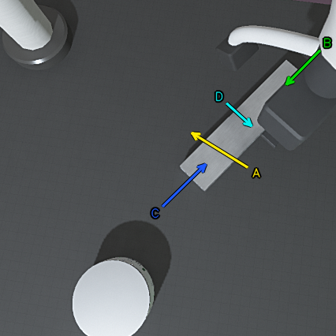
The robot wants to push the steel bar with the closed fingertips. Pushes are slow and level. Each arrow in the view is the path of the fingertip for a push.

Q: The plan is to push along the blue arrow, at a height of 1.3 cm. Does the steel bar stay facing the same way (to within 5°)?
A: Yes.
